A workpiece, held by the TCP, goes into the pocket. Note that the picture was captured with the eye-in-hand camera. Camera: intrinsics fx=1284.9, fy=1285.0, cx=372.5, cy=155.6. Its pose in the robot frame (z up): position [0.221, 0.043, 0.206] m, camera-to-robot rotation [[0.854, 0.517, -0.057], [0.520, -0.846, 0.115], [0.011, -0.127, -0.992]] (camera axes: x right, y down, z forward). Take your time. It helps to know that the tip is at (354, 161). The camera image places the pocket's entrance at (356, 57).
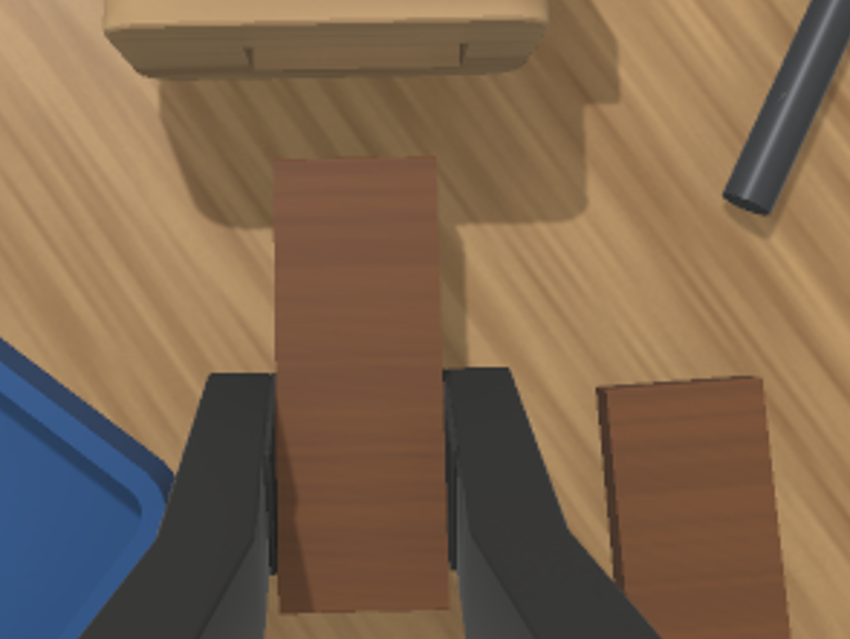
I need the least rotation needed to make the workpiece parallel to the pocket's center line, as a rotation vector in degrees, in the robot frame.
[0, 0, 0]

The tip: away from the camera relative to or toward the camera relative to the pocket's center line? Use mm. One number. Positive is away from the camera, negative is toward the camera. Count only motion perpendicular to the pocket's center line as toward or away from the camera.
3

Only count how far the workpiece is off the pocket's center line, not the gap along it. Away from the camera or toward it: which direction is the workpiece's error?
Away from the camera.

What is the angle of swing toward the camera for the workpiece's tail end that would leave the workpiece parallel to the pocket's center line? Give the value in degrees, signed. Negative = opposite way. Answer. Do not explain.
0

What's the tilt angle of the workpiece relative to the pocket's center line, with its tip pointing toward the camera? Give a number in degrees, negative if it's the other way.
0

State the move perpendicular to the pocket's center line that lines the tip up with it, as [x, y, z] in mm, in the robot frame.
[0.3, 0.2, 2.6]

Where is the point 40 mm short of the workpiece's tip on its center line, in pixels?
(362, 531)

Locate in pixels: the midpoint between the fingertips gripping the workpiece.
(360, 428)

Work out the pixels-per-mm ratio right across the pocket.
9.1

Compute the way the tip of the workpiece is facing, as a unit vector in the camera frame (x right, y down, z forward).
[-0.02, -0.99, 0.13]
